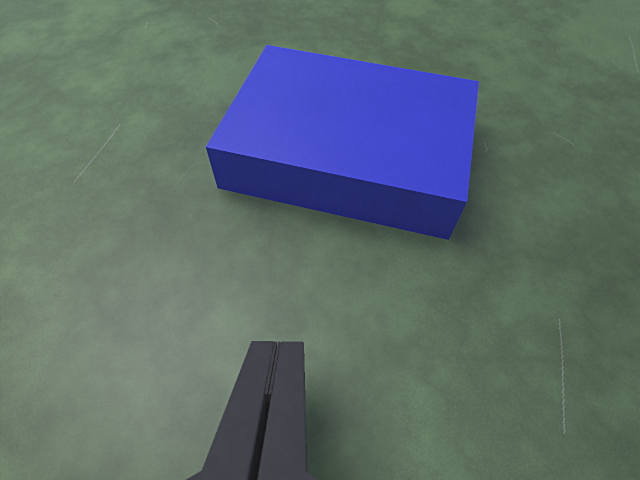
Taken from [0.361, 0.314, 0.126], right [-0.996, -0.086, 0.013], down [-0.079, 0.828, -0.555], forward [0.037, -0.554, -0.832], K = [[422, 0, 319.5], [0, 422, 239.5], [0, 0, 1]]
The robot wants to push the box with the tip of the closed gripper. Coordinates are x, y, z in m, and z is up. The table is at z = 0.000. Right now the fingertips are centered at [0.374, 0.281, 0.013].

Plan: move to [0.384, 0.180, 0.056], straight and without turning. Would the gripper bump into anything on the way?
No.

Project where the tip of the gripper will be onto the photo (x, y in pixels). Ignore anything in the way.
[281, 5]
